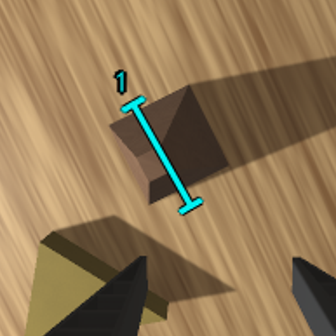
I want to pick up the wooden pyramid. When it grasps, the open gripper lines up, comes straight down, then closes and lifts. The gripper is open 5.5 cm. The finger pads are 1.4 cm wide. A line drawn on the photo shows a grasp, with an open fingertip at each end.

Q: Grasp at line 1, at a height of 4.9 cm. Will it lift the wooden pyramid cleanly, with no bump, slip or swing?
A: Yes
